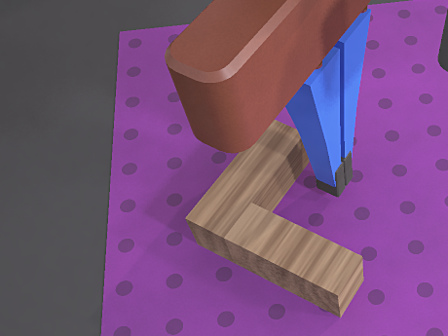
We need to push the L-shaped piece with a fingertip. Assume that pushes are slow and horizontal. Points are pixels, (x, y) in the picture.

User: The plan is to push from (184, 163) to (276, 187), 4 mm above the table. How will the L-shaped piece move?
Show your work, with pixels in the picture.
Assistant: In the picture, it goes mostly right.
The center of mass is at (271, 220). Projected to the push's height, it's at (273, 228).
The push's line passes above the center of mass.
Pushing right, above the center of mass, turns it clockwise.
Answer: It slides, and turns clockwise by about 15° (seen from above).
